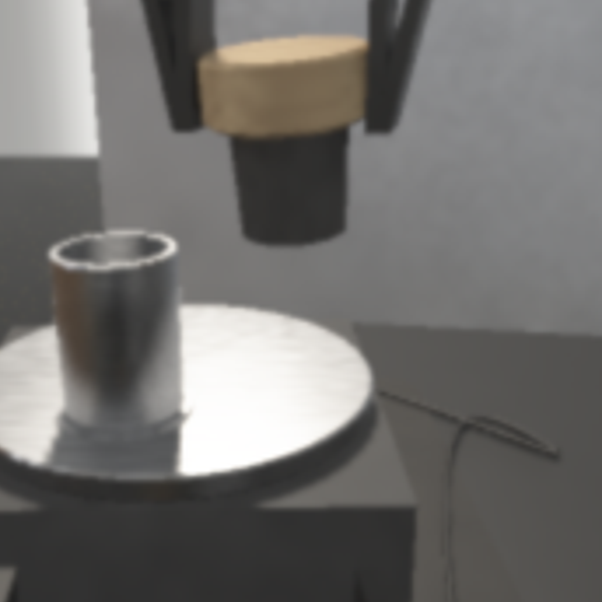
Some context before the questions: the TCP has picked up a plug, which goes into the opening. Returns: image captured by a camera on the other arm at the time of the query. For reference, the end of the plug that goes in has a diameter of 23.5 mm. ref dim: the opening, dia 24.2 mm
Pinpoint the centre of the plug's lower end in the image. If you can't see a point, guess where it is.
(293,229)
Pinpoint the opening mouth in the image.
(113,248)
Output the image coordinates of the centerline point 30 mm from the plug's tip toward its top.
(285,81)
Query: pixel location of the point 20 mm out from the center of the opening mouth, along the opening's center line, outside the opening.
(106,155)
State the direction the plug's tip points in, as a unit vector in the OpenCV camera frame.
[0.10, 0.90, 0.41]
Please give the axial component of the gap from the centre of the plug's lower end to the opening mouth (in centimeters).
0.4 cm
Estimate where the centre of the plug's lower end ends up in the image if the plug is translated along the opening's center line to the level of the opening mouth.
(294,246)
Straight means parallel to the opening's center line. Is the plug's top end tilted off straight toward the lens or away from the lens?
Toward the lens, 3.9 degrees.
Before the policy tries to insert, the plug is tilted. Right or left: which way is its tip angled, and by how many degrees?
Right, 3.5 degrees
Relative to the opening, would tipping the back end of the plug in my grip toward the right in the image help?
Yes
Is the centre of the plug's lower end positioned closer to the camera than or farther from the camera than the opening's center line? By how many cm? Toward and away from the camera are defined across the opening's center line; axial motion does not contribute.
Unclear from this view: probably between 1.1 cm closer and 0.0 cm. A closer look or another angle would help.
